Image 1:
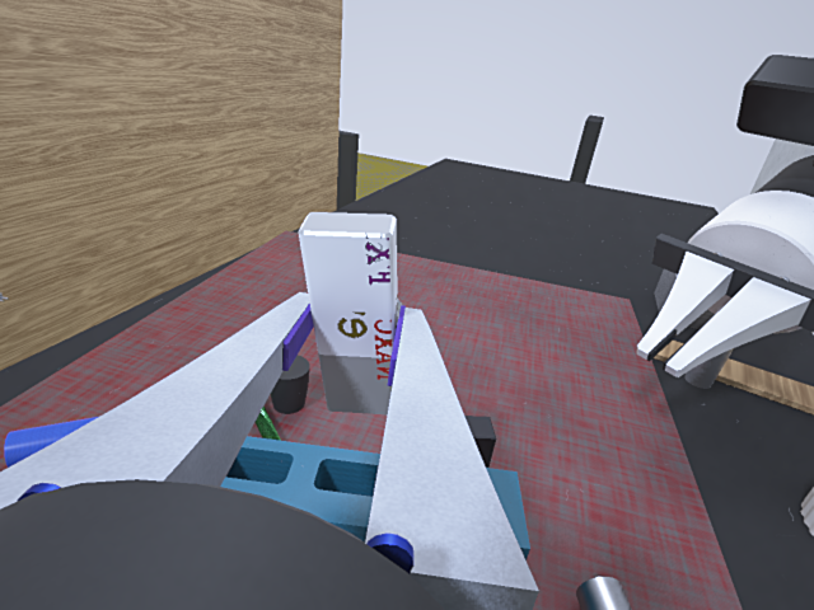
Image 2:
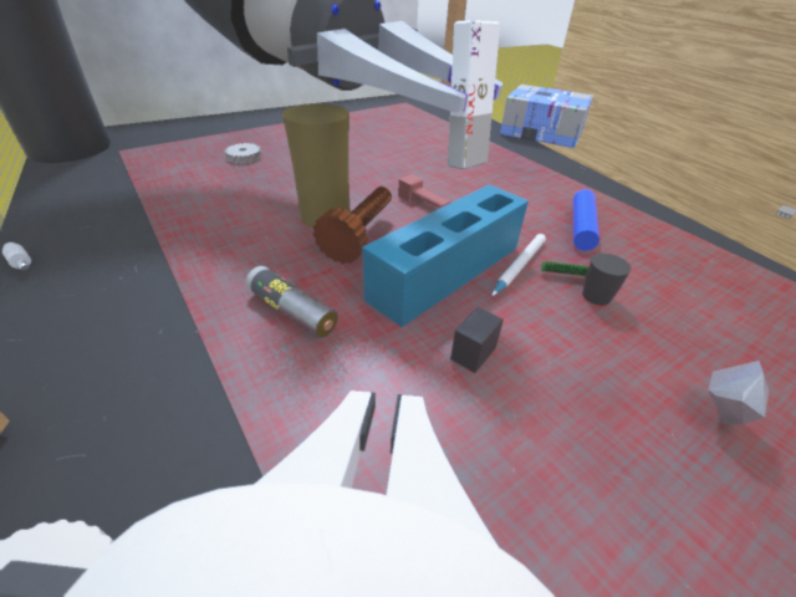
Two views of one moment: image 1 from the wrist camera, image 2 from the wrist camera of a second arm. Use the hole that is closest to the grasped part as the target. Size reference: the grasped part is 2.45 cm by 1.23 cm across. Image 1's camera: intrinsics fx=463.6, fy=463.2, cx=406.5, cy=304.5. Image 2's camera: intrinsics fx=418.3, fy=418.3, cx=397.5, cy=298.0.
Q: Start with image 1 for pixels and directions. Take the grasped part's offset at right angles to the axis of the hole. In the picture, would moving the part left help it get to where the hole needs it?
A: Yes
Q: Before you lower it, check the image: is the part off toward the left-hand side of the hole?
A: No
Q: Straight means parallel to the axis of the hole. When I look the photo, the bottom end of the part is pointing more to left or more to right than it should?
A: right
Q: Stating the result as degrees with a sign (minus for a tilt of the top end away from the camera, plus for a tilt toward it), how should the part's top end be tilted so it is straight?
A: -8.5°
